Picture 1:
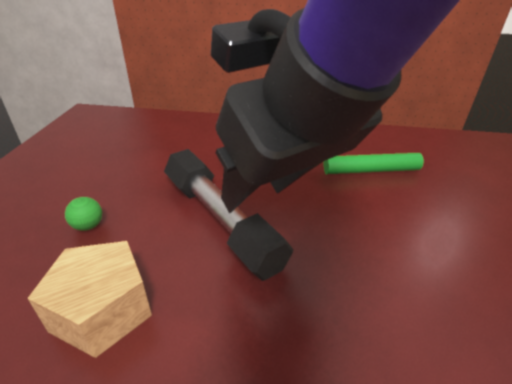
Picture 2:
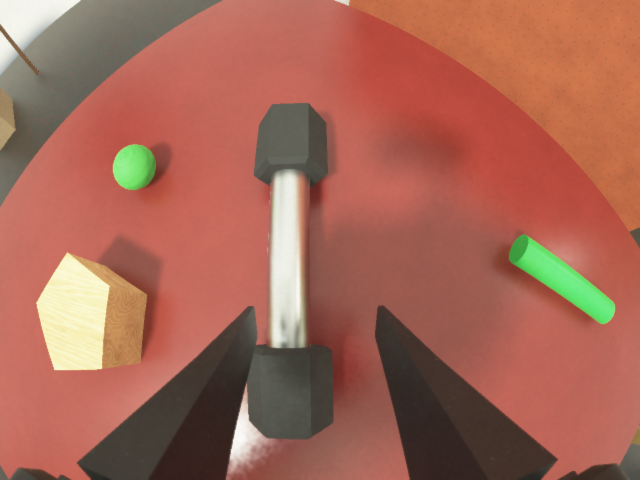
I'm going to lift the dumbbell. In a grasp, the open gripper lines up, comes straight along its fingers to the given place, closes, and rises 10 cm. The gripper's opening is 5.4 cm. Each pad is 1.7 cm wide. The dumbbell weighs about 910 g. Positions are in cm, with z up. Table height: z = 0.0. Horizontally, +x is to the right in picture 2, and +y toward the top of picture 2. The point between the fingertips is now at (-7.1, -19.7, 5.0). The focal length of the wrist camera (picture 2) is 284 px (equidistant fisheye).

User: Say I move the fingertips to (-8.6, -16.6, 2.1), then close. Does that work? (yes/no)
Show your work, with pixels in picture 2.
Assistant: Open fingertips: (243, 266) and (338, 266)
Their height above the table: 2.1 cm
Way in: clear.
The fingers overlap it by 1.9 cm from their tips.
Width at the pads: 2.3 cm
Once gripped, the pads press on it head-on.
Weight: about 910 g
Center of mass: (288, 256)
The pads can hold that.
Answer: yes
